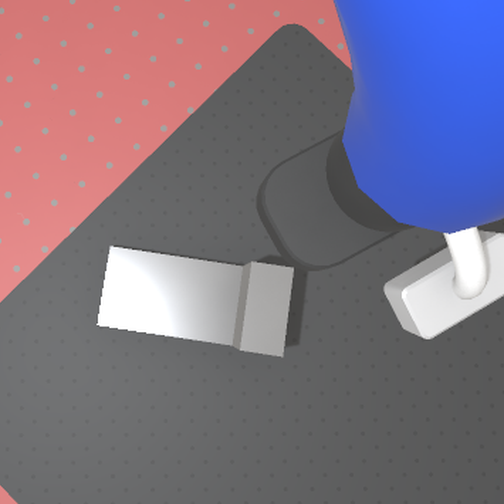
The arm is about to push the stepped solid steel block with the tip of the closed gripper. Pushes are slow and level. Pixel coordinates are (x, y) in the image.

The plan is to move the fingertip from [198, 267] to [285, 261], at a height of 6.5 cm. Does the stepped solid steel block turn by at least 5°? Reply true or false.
true
